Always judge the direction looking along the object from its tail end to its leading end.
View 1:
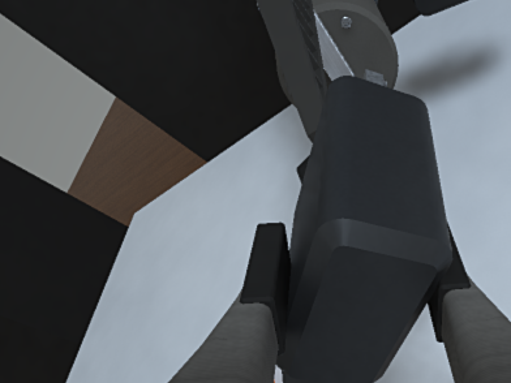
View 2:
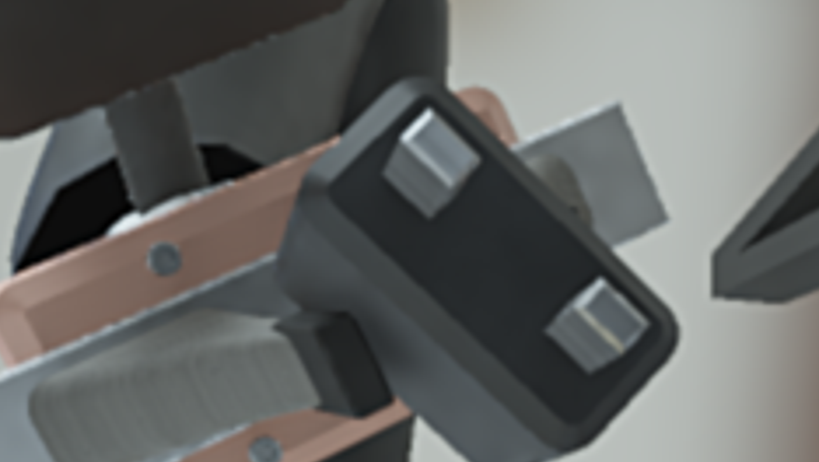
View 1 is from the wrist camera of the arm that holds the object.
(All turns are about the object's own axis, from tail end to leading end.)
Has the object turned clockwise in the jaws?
Yes
